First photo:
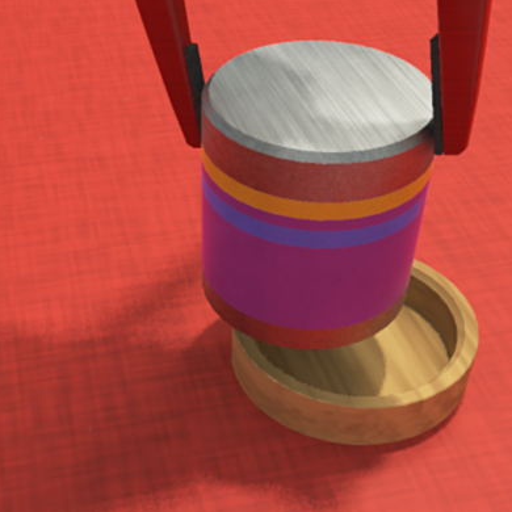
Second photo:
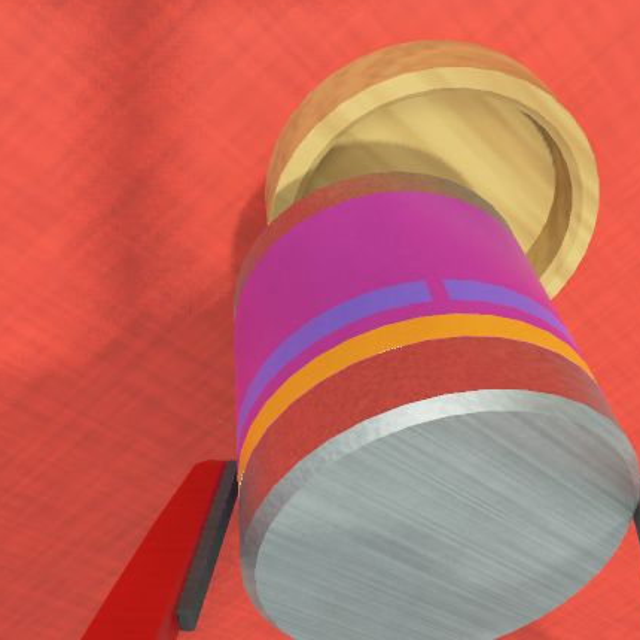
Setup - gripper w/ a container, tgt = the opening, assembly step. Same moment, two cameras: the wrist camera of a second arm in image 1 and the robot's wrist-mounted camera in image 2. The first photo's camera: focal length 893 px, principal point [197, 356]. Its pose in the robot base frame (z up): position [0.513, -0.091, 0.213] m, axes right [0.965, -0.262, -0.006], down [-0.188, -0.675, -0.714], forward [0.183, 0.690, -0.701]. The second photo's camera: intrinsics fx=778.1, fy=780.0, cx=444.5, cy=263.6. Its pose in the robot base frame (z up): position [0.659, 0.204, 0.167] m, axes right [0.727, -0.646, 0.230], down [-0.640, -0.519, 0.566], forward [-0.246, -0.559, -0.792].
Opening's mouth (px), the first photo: [354, 317]
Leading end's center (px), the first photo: [302, 283]
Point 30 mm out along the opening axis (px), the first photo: [365, 243]
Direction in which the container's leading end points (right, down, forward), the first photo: [0.01, 0.71, 0.70]
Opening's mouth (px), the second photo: [441, 230]
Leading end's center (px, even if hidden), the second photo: [382, 295]
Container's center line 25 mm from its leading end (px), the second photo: [403, 371]
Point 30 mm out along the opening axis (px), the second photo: [474, 308]
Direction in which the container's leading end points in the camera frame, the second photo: [-0.23, -0.57, 0.79]
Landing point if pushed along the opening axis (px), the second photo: [373, 262]
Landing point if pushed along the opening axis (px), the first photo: [299, 314]
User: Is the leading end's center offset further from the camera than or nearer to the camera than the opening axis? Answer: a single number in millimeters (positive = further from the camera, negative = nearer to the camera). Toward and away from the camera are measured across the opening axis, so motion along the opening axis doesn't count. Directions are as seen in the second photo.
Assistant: +2.2
